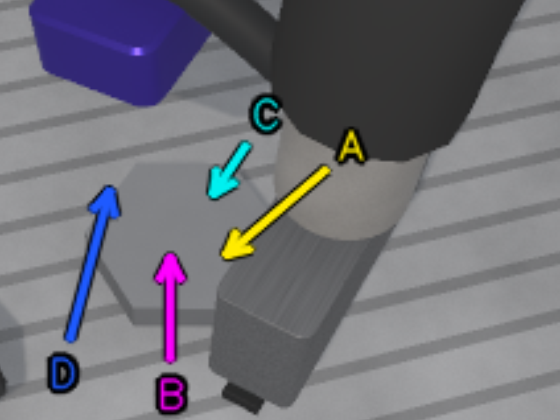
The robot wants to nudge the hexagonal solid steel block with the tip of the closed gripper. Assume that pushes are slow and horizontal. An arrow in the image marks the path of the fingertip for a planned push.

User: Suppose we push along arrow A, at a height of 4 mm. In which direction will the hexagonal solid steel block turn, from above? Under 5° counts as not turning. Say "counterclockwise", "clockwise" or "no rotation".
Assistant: clockwise
